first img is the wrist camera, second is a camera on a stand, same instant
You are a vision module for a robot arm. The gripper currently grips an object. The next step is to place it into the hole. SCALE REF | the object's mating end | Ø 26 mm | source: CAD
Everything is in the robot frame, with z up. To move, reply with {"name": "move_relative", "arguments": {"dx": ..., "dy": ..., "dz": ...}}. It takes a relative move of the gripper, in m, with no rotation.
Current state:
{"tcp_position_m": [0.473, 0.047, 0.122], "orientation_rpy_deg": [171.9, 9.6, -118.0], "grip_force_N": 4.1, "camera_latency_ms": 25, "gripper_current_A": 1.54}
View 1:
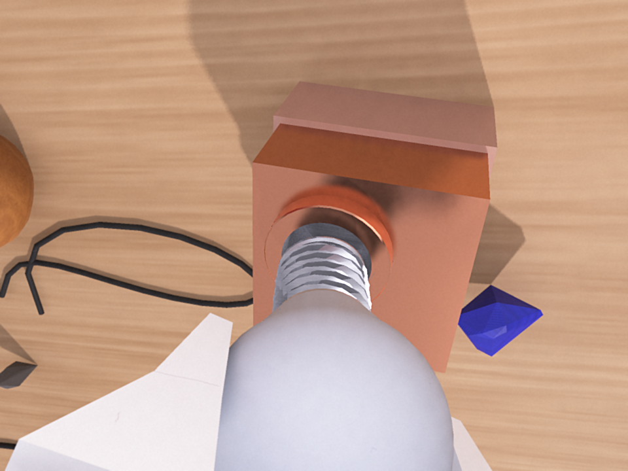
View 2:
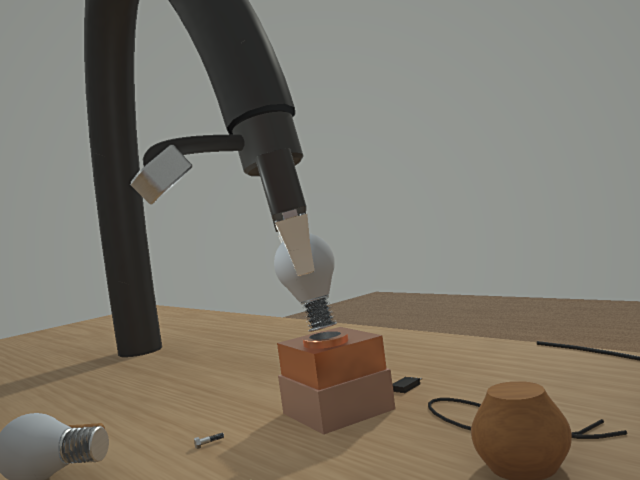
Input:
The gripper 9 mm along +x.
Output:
{"name": "move_relative", "arguments": {"dx": 0.009, "dy": 0.000, "dz": 0.000}}

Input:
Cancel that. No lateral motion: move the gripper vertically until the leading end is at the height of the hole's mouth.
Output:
{"name": "move_relative", "arguments": {"dx": 0.000, "dy": 0.000, "dz": -0.006}}
